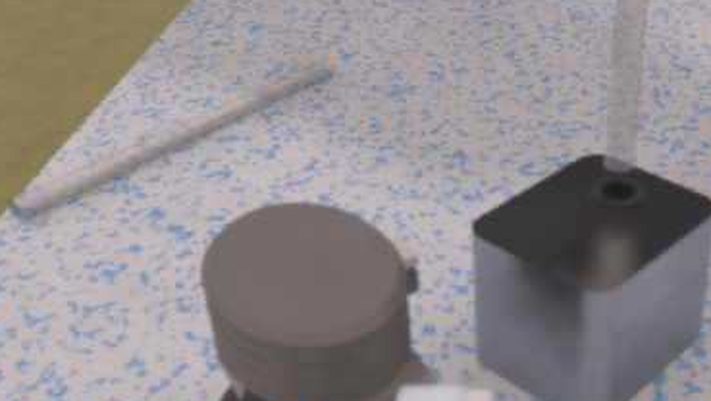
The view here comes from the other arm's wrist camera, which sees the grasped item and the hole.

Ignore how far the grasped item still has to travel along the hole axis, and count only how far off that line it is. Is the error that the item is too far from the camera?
No
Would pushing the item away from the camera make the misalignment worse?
No
